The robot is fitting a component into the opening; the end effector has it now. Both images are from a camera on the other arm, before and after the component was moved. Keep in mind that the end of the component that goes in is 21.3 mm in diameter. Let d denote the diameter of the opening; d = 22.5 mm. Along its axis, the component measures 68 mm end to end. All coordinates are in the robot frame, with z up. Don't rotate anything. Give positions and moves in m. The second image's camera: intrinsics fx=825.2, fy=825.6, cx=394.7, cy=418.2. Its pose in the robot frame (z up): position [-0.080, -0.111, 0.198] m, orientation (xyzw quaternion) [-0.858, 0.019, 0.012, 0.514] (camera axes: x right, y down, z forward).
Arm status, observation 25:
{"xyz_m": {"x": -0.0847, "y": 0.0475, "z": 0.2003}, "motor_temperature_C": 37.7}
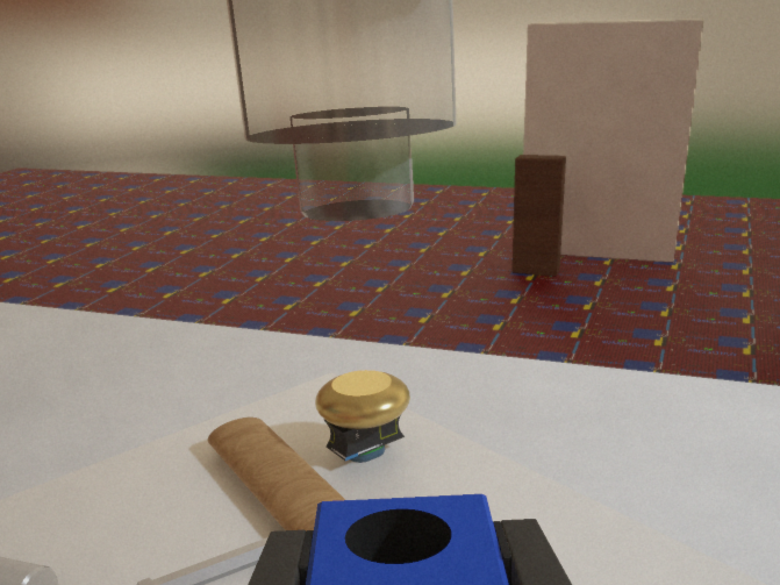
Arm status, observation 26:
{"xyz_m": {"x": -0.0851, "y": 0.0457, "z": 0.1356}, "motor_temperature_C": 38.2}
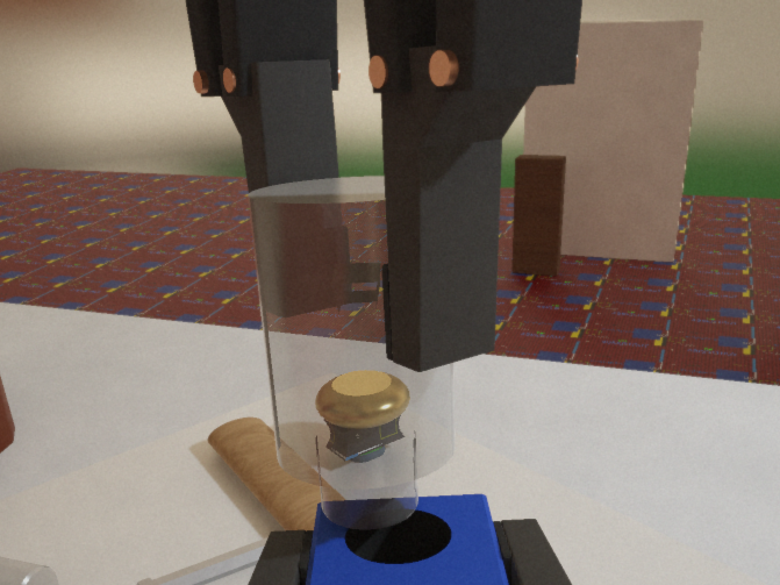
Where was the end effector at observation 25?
{"x": -0.0847, "y": 0.0475, "z": 0.2003}
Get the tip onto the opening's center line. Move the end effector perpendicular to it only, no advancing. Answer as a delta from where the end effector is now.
{"x": 0.0059, "y": -0.0097, "z": 0.0010}
